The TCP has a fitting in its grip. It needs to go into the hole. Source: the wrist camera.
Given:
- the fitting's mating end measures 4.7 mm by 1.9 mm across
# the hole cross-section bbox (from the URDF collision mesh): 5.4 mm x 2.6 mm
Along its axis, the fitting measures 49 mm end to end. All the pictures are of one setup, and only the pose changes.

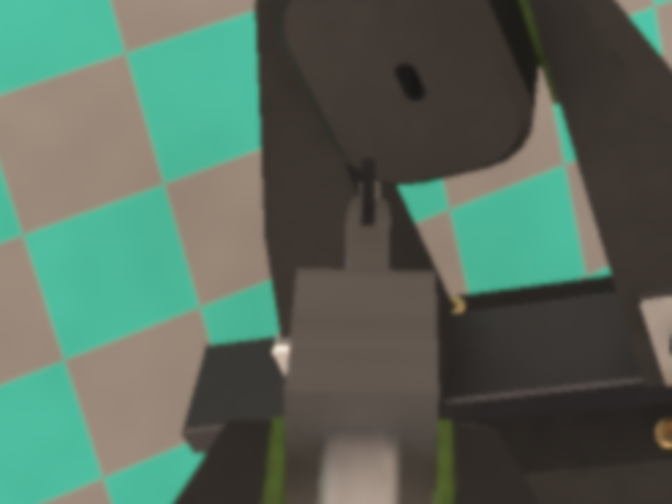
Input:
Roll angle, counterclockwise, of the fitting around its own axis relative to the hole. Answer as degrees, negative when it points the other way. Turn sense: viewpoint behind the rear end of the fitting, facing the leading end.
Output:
-24

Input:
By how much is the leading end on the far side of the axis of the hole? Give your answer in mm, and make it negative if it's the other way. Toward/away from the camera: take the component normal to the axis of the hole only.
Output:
-1.3

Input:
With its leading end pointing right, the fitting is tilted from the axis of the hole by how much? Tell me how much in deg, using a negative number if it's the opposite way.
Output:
-7

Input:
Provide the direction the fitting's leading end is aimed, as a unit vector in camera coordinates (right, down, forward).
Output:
[0.01, -0.46, 0.89]

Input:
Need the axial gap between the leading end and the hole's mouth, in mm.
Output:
22.3 mm

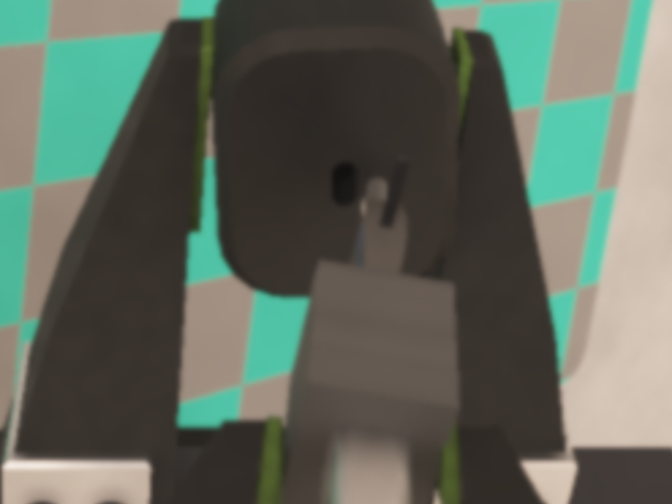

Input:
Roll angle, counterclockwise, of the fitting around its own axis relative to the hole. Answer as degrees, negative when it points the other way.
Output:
-11

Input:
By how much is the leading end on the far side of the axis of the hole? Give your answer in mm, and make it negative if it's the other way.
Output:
0.4

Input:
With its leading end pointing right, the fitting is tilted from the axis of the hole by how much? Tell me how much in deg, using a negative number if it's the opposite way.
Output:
7

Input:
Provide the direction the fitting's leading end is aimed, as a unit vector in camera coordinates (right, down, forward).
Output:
[0.01, -0.46, 0.89]

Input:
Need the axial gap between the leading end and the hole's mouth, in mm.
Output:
2.4 mm

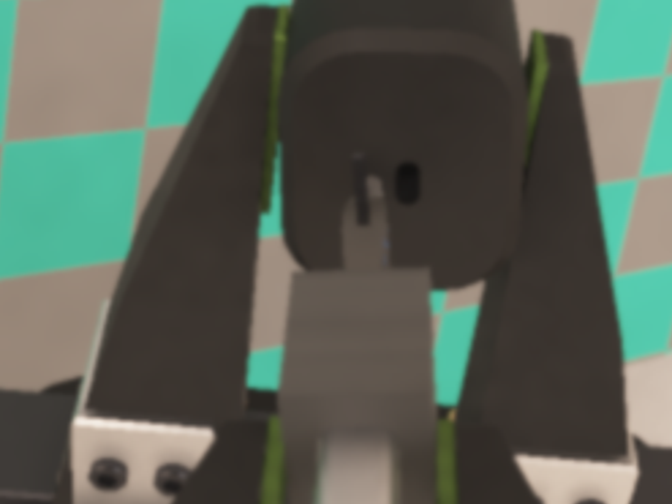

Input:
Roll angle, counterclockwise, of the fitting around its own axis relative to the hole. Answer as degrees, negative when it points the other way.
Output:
4

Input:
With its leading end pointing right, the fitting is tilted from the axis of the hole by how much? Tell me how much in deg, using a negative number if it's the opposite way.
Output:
1

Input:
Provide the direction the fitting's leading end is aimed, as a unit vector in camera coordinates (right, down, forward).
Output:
[0.02, -0.46, 0.89]

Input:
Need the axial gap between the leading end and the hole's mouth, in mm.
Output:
1.9 mm

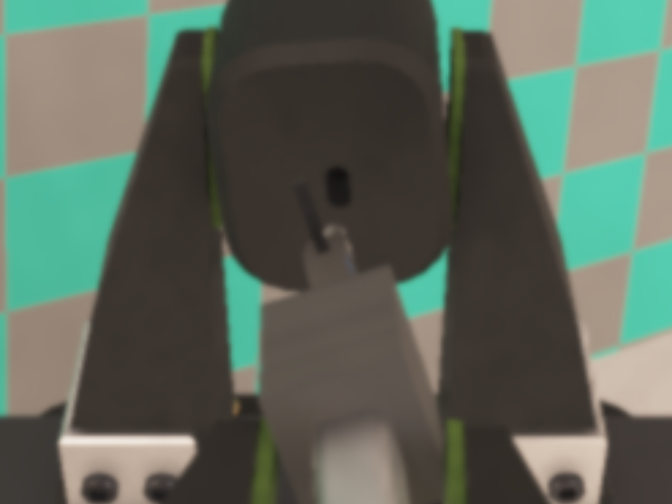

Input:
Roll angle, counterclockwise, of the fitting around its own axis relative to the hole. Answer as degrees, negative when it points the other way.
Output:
12

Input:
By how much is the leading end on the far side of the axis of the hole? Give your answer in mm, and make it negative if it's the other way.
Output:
1.7

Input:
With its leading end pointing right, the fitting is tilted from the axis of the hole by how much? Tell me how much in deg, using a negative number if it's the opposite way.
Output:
-3

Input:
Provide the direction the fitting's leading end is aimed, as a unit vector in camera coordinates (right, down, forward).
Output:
[-0.07, -0.29, 0.95]

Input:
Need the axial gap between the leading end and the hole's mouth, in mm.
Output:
7.3 mm

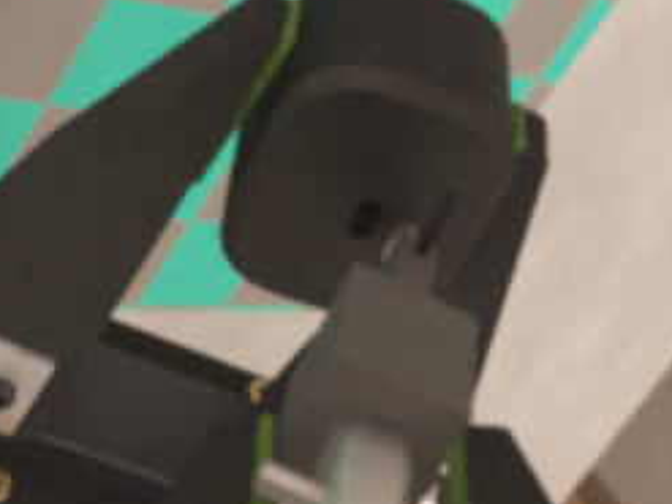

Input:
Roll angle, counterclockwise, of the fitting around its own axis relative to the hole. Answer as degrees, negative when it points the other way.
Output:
-2

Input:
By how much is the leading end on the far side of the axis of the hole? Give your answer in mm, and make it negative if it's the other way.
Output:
2.0

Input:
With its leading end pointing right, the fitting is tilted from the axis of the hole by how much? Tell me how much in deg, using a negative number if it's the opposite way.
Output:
4

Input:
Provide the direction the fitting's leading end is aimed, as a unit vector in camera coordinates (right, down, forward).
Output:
[0.09, -0.30, 0.95]

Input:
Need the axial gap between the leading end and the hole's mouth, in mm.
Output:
0.7 mm
